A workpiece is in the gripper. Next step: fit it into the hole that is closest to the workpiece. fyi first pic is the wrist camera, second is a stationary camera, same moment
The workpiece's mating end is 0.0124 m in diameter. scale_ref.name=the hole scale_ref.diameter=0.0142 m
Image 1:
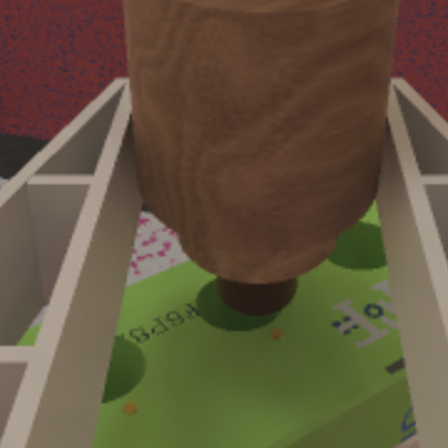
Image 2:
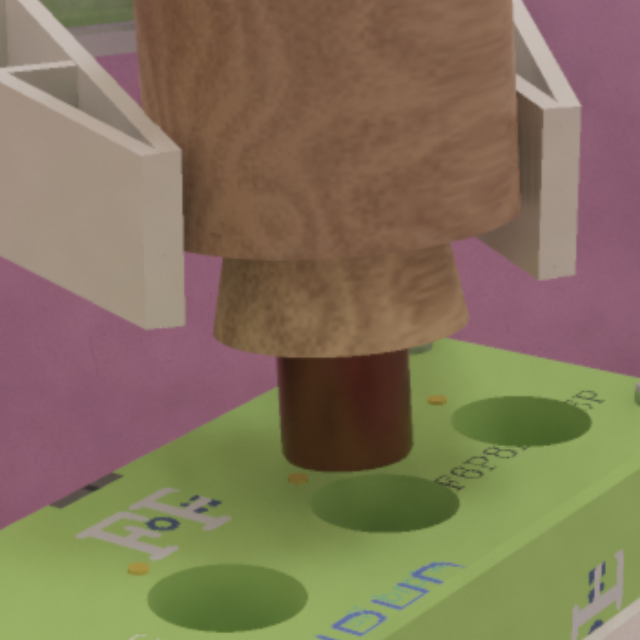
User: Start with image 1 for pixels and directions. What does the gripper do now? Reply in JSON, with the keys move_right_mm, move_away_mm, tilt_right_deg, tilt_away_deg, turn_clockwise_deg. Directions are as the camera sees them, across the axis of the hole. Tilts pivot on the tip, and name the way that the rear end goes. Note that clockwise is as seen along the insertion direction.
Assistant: {"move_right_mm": -2.7, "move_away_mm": 2.4, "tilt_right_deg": -1, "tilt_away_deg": 5, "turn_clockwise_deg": 0}
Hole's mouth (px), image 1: x=239, y=301
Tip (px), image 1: x=256, y=288
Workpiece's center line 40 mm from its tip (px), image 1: x=260, y=66
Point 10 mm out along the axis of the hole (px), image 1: x=238, y=250
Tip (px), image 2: x=347, y=453
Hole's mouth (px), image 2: x=384, y=502
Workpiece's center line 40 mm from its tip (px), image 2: x=323, y=30
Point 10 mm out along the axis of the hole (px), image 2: x=384, y=403
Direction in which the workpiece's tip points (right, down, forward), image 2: [0.09, 0.96, 0.27]
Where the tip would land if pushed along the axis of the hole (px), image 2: x=348, y=497
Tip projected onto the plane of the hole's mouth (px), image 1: x=257, y=310
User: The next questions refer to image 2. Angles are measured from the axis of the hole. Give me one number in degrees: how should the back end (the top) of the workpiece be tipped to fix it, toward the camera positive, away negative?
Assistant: +5°
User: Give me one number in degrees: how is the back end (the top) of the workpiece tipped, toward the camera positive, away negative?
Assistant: -5°
